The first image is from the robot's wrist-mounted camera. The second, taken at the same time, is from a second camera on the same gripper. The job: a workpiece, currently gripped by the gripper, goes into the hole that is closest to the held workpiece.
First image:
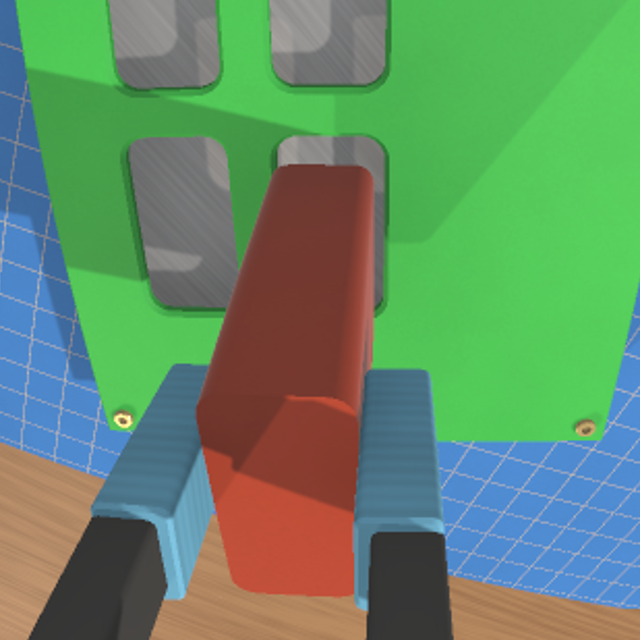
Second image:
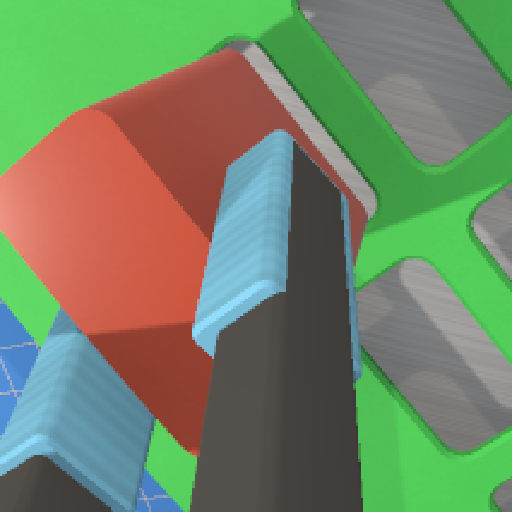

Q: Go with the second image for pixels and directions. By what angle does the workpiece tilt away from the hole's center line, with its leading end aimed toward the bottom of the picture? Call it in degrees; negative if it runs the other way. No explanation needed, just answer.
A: 0
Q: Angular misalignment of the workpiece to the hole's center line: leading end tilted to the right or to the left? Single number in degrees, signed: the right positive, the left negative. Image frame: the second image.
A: 0
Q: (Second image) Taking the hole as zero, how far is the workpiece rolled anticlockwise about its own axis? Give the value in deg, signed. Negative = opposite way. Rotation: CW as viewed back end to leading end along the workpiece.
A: 0
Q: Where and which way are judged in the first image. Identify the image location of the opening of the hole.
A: [331, 233]
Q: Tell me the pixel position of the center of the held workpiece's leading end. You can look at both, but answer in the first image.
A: [324, 258]
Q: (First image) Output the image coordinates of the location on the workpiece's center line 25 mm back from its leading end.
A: [312, 336]
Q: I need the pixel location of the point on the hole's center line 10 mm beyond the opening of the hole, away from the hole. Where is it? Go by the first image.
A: [327, 258]
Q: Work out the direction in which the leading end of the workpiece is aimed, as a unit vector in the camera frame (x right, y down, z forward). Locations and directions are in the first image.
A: [0.01, -0.54, 0.84]
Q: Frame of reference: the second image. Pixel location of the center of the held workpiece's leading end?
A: [261, 164]
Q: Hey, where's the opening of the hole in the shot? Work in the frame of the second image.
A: [270, 154]
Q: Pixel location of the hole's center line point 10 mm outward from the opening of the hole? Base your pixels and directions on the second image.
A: [259, 166]
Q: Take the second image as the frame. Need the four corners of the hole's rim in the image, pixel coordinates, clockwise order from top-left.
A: [157, 99], [243, 29], [386, 210], [297, 274]
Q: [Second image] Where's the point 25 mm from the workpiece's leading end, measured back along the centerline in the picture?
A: [228, 202]
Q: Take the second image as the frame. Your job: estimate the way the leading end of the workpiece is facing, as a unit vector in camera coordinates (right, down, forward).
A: [0.15, -0.16, 0.98]
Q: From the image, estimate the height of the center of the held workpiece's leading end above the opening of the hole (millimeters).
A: 10.1 mm
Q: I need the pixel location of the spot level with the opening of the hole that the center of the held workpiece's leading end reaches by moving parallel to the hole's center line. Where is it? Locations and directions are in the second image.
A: [273, 152]
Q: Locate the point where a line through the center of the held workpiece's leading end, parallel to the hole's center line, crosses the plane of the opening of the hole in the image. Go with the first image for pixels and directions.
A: [328, 233]
